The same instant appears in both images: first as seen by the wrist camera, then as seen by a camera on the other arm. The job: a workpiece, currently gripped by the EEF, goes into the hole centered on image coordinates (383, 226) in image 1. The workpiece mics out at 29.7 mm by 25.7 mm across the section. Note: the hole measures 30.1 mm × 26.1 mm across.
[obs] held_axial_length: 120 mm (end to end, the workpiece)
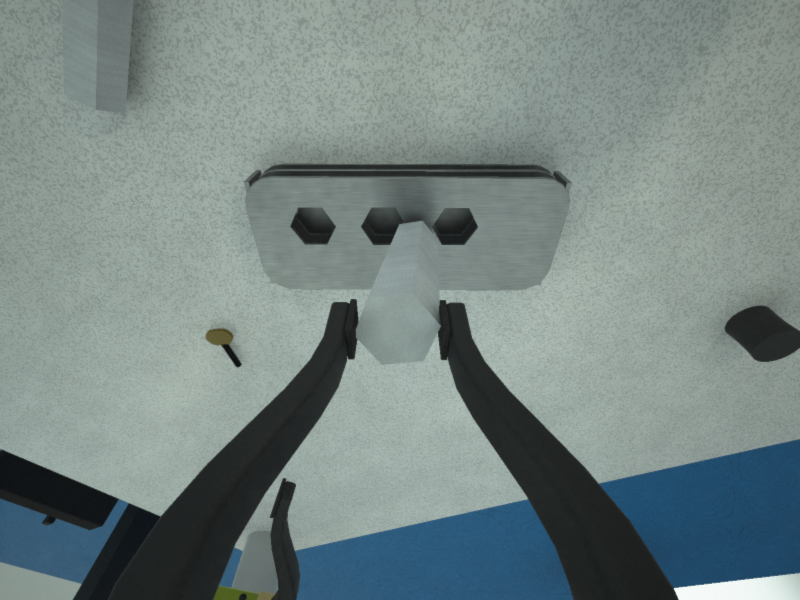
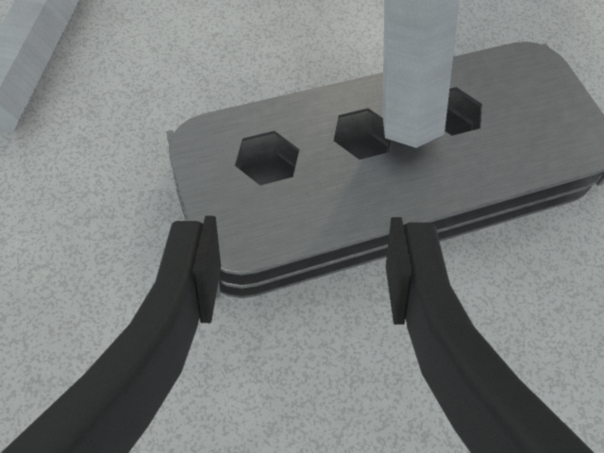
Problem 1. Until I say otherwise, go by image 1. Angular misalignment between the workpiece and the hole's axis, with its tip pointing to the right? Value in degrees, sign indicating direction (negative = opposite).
5
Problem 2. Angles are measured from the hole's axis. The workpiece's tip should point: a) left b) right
a
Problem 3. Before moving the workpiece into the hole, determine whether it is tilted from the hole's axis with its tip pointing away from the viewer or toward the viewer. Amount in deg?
away, 14 deg
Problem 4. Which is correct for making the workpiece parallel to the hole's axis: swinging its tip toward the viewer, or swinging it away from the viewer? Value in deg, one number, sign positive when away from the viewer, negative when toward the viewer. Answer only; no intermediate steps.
-14
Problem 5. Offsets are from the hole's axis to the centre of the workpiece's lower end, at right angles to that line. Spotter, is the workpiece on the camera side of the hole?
No
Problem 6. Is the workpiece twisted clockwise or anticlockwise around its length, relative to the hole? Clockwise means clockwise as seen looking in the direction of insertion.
anticlockwise
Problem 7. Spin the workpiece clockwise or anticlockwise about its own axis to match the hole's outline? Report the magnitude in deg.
clockwise, 10 deg
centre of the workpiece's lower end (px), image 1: (414,242)
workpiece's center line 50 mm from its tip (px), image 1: (409,266)
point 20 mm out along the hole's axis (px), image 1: (382,241)
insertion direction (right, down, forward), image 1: [0.01, -0.62, 0.79]
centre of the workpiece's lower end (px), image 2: (412,124)
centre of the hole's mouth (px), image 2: (364,133)
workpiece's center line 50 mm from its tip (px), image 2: (419,26)
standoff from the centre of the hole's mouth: 8 mm
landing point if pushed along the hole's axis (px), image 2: (409,135)
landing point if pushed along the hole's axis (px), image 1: (413,236)
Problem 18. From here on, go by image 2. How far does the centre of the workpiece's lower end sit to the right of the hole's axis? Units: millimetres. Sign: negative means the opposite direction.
20
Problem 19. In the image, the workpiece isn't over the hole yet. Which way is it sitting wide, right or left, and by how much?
Right, 20 mm
